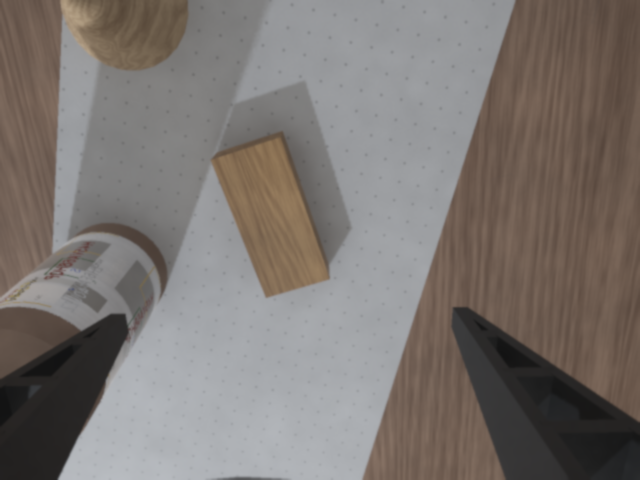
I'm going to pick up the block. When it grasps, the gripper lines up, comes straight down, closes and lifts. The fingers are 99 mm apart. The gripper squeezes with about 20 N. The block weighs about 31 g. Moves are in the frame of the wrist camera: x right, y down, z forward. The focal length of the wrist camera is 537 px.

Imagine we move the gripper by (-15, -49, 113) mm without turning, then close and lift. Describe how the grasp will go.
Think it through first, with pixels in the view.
Open fingertips: (176, 194) and (368, 191)
Their height above the table: 8 mm
Way in: clear.
The fingers overlap it by 10 mm from their tips.
Width at the pads: 39 mm
Once gripped, the pads press on it about 15° from head-on.
Weight: about 31 g
Center of mass: (274, 216), 13 mm horizontally from the middle of where it's gripped
The pads can hold that.
Answer: It's held firmly, and lifts cleanly.

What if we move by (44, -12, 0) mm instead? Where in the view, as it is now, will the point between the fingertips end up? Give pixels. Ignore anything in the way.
(434, 281)

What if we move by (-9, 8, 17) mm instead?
(265, 337)

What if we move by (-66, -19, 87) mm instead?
(159, 252)

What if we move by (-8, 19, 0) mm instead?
(264, 381)

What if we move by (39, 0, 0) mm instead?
(418, 320)

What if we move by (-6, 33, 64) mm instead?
(283, 374)

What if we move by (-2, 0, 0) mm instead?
(281, 320)

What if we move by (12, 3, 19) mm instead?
(329, 320)
